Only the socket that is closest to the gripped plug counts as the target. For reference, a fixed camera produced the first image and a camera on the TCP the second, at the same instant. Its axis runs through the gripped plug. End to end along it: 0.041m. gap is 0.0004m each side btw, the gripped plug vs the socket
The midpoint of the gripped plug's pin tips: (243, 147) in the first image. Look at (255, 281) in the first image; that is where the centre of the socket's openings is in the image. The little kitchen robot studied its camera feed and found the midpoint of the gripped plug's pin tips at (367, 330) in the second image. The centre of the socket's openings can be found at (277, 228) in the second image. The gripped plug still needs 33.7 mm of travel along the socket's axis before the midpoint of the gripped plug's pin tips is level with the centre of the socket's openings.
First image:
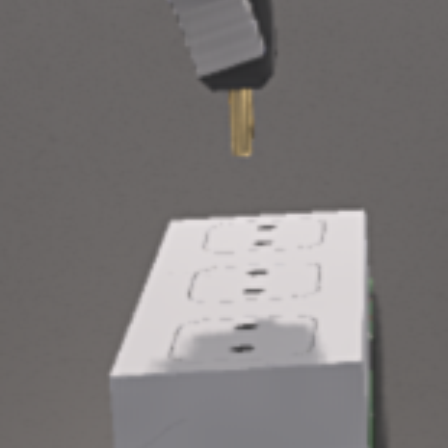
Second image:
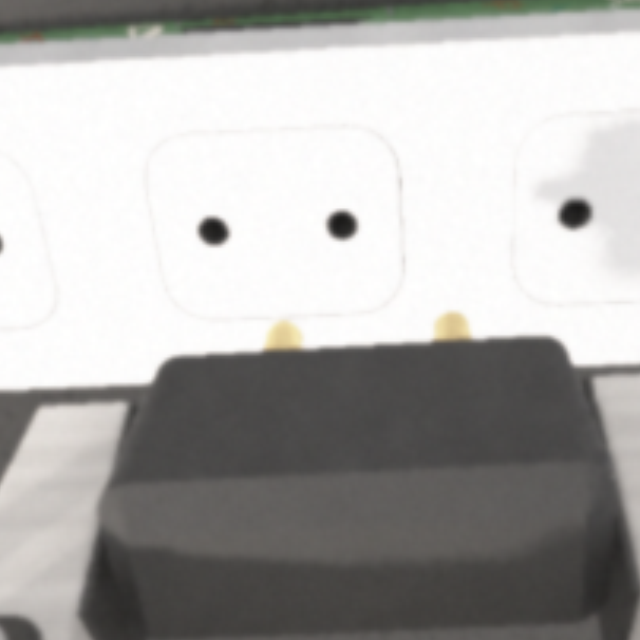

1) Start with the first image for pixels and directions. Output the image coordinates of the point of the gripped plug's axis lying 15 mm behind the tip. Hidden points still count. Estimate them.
(239, 80)
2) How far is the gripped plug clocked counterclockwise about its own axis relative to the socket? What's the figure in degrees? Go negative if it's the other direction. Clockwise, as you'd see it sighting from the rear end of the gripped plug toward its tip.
+1
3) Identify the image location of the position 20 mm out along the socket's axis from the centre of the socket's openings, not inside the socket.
(250, 196)
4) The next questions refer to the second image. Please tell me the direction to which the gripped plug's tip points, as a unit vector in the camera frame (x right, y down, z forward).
[0.01, -0.49, 0.87]
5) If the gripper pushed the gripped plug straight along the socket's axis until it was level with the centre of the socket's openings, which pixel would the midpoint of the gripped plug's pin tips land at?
(371, 223)
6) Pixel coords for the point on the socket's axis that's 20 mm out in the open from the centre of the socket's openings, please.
(261, 285)
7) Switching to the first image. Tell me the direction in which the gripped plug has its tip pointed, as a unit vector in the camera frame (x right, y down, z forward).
[0.04, 0.99, 0.16]
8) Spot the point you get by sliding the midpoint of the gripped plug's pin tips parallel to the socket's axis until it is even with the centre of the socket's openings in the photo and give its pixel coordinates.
(253, 295)
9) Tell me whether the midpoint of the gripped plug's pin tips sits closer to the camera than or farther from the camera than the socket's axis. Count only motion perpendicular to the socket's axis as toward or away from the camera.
Closer
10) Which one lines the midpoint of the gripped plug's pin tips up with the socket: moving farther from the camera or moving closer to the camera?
Farther
